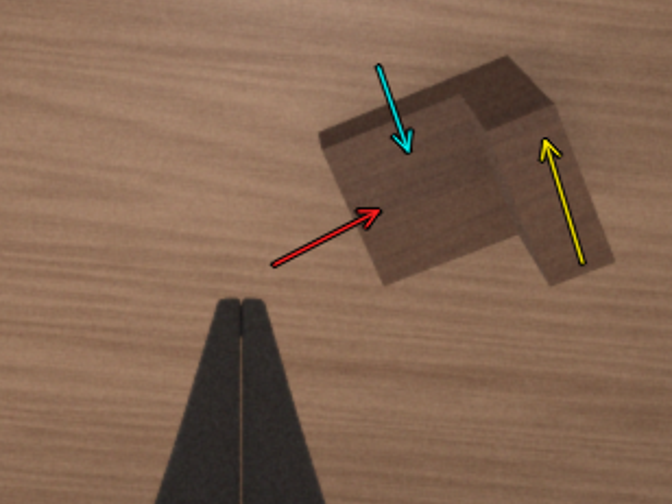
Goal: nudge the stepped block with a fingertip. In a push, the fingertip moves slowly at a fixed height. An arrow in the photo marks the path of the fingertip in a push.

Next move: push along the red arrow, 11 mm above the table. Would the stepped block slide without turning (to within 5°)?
Yes.
